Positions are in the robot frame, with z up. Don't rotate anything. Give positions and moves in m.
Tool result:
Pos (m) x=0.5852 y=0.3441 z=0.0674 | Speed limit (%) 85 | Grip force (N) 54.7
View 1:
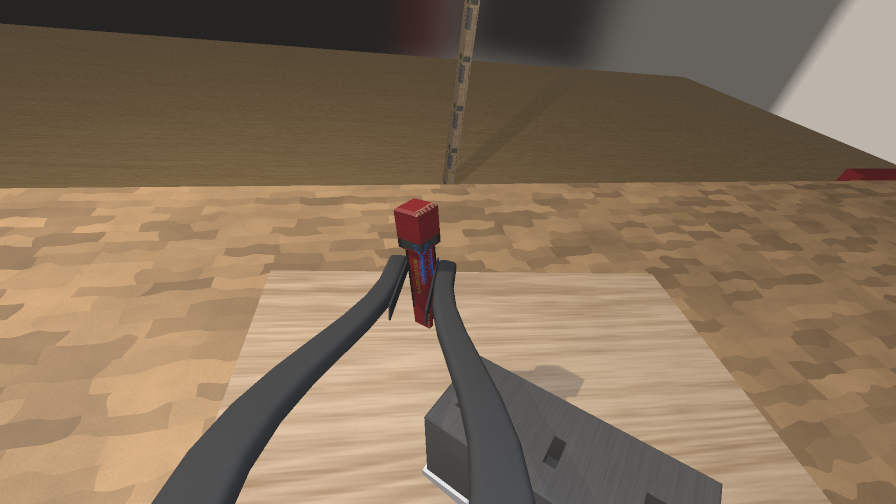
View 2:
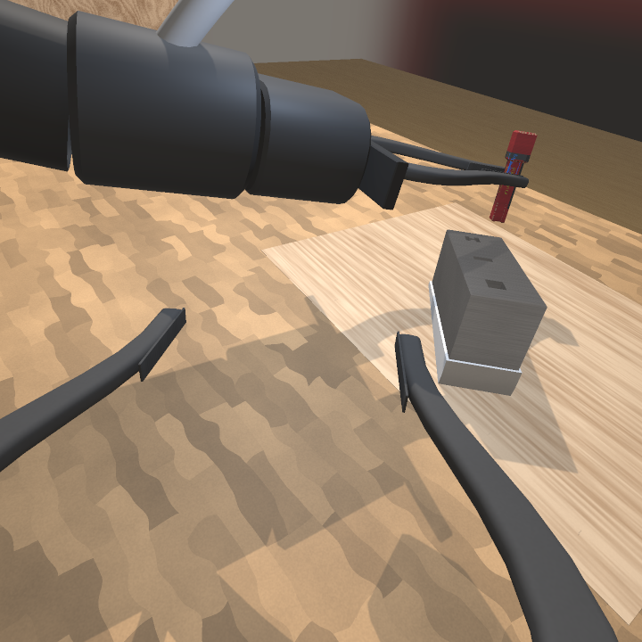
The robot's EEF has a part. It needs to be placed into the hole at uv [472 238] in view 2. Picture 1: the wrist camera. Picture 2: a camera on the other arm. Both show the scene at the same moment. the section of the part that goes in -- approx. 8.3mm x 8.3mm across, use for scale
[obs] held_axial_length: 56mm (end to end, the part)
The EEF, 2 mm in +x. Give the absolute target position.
x=0.5872 y=0.3441 z=0.0674
